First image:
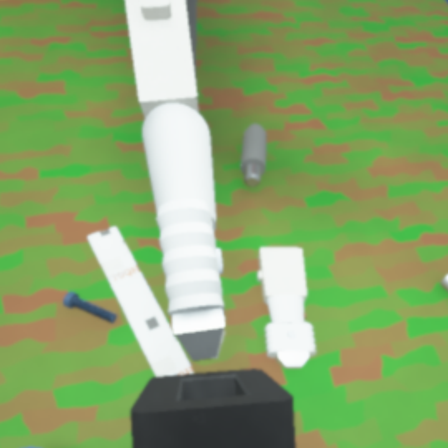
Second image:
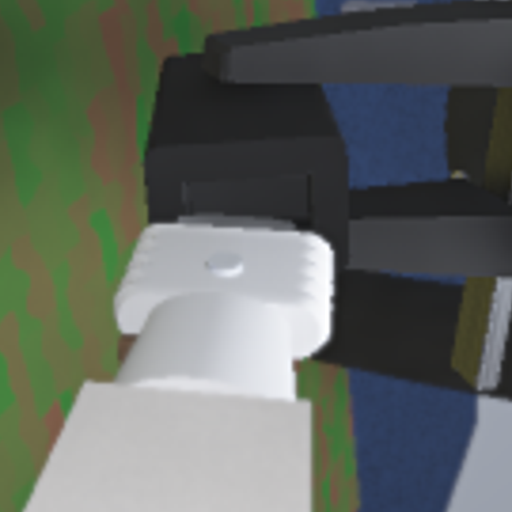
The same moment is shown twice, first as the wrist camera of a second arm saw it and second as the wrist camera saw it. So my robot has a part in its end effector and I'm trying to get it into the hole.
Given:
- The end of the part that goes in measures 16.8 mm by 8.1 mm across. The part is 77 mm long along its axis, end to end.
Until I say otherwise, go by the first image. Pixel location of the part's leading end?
x=205, y=359
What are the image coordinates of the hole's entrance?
x=211, y=385
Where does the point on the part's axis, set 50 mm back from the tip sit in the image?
x=172, y=106
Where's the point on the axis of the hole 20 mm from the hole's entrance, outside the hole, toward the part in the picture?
x=205, y=272
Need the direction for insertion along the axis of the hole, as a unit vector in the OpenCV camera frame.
[0.05, 1.00, 0.00]
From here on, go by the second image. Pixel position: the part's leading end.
x=239, y=228
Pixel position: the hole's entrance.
x=250, y=211
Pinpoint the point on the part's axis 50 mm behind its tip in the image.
x=185, y=475
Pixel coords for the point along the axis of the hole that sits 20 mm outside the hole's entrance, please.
x=256, y=272
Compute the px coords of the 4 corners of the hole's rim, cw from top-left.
x=186, y=184, x=311, y=176, x=313, y=237, x=191, y=245
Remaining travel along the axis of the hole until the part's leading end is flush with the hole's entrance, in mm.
4.5 mm
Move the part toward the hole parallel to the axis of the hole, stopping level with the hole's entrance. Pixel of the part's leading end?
x=238, y=215
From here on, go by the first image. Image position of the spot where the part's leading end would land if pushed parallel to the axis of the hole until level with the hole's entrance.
x=207, y=383
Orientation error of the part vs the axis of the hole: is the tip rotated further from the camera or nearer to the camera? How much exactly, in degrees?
Nearer, 8.1 deg
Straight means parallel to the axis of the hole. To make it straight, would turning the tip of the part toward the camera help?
No
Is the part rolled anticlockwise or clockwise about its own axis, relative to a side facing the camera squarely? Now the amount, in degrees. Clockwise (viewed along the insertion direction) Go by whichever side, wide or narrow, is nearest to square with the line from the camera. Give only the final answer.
Clockwise, 2.8 deg
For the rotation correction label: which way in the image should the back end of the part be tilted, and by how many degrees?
Right, 4.4°
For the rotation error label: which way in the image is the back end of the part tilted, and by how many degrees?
Left, 4.4°
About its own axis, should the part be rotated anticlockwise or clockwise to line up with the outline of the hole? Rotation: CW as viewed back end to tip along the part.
Anticlockwise
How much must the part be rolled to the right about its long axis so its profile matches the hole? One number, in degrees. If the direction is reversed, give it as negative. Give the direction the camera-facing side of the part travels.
4.1
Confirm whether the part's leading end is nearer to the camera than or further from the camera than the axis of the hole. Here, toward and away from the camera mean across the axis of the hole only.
Further
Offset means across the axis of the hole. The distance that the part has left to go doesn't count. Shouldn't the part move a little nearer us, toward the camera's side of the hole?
Yes
